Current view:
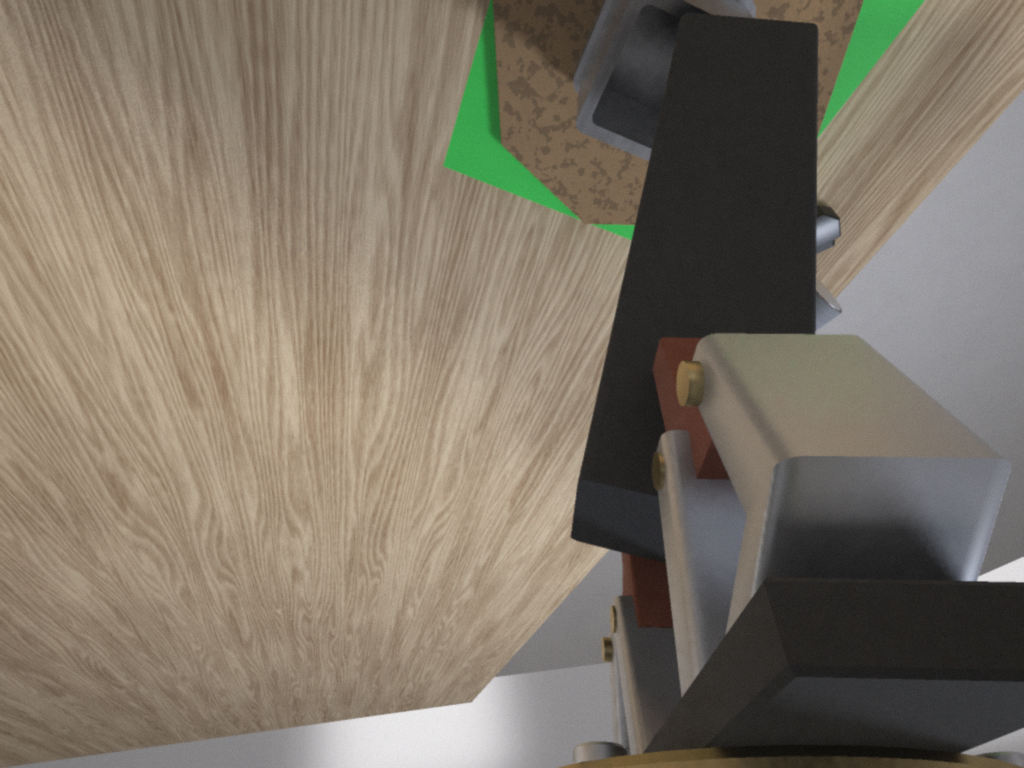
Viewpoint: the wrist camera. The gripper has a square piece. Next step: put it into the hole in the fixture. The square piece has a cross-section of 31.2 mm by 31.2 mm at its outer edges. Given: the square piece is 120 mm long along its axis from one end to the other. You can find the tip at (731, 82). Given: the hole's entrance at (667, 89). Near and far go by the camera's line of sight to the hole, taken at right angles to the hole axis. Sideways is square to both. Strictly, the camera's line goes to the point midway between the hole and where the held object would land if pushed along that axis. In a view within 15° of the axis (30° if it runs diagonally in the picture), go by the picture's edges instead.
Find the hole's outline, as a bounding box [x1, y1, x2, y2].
[589, 1, 755, 163]
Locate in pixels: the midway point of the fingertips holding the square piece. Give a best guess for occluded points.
(670, 442)
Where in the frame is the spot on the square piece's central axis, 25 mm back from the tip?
(723, 144)
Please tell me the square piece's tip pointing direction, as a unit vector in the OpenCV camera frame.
[0.26, -0.84, 0.48]
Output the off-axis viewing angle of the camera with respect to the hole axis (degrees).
20
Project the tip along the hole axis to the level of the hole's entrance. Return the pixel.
(728, 73)
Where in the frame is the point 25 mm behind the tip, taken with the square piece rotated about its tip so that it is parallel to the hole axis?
(748, 122)
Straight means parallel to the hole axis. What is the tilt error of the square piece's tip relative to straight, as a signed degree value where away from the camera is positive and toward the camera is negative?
-7°
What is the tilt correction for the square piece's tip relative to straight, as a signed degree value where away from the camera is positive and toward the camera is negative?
+7°
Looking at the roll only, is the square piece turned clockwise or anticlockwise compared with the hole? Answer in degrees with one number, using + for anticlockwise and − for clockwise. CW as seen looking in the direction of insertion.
20
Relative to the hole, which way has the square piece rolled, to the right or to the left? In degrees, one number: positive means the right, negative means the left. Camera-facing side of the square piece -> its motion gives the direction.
-20
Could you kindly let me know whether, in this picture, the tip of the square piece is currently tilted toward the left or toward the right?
The tip is tilted toward the right.
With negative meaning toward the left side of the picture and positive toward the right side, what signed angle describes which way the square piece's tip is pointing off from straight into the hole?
+14°
